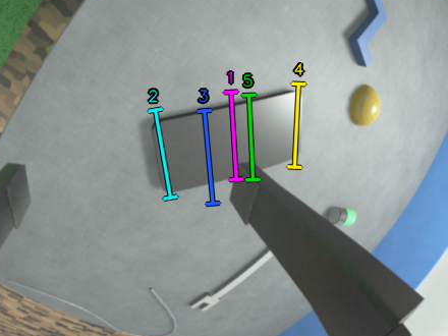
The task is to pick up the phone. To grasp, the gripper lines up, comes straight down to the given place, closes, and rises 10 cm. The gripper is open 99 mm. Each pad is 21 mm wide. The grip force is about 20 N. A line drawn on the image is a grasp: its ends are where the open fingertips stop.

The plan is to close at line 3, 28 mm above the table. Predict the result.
The fingers miss it, and close on air.
